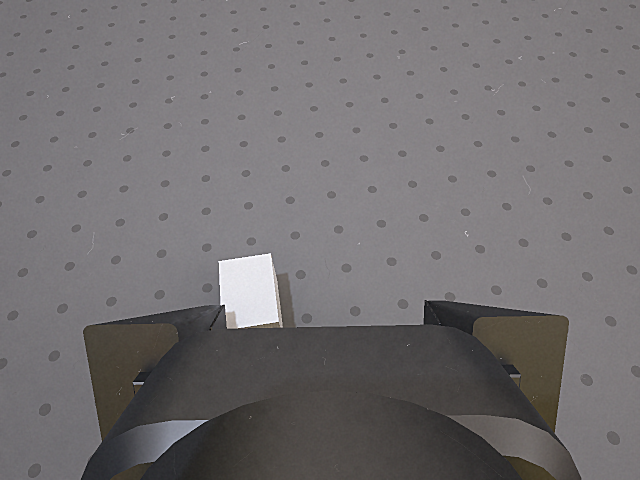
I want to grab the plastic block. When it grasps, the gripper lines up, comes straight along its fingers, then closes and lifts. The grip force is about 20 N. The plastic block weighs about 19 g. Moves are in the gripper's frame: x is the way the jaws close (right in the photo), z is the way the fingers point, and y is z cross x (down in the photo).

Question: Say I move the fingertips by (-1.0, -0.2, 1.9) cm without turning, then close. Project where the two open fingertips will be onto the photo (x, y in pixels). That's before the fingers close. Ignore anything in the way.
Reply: (213, 300) and (391, 296)

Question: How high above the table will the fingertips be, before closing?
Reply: 2.0 cm

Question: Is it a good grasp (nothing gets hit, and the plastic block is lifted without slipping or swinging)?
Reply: Yes.

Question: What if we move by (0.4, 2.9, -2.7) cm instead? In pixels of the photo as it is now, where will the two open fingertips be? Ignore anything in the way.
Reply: (225, 429) and (448, 425)
